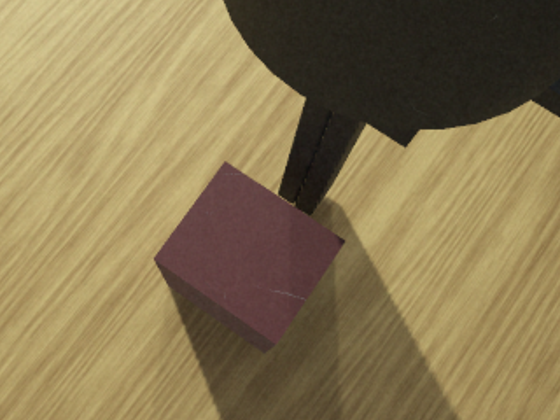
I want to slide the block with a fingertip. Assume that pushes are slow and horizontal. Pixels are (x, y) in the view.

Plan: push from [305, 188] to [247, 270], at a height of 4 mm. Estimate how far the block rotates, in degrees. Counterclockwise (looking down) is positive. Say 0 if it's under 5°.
0
